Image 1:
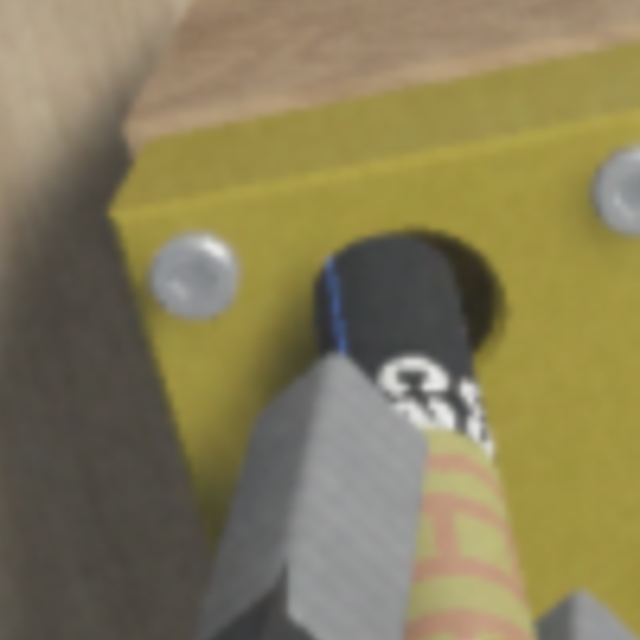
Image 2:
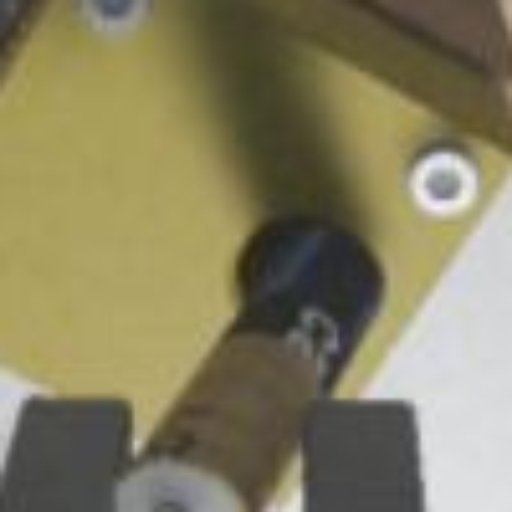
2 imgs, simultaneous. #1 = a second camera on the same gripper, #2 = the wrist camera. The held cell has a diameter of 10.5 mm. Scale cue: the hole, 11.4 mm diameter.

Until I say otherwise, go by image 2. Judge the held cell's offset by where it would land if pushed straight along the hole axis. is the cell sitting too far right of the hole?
yes
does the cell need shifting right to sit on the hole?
no
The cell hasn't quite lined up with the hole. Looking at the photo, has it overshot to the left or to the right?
It has overshot to the right.
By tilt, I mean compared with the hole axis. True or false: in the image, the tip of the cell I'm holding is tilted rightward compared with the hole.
True
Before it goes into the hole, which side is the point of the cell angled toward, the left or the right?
It's angled toward the right.
